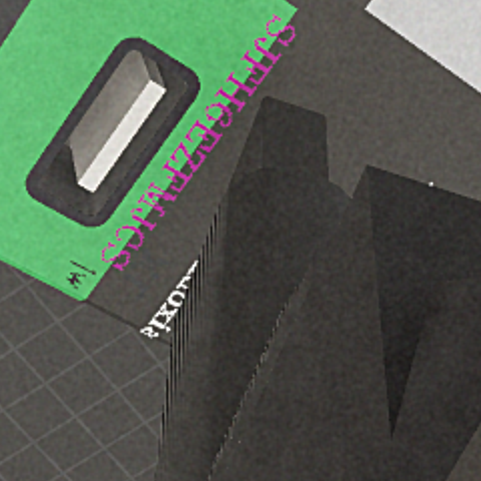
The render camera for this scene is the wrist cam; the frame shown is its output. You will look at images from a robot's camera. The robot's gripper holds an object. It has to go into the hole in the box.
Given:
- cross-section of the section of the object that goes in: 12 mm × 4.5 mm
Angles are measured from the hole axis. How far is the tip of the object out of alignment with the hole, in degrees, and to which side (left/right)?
13 degrees, right
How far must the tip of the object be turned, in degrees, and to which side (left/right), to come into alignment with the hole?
13 degrees, left
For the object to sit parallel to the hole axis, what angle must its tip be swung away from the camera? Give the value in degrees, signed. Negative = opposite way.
1
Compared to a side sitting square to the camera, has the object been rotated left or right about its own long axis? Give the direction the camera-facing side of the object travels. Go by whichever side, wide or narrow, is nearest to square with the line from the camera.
right
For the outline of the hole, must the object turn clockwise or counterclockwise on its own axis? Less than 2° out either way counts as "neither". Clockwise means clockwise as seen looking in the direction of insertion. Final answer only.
clockwise
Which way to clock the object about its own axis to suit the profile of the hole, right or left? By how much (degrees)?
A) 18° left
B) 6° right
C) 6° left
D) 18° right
D
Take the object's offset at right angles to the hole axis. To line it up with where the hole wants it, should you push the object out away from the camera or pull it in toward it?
Pull in
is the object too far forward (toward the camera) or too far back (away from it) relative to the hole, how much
too far back, 3.3 mm
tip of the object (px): (266, 176)
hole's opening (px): (112, 135)
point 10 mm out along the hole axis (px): (127, 196)
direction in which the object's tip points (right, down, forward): [0.00, -0.61, 0.79]
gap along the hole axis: 7.9 mm
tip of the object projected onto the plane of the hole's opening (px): (244, 131)
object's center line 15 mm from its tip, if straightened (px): (316, 283)
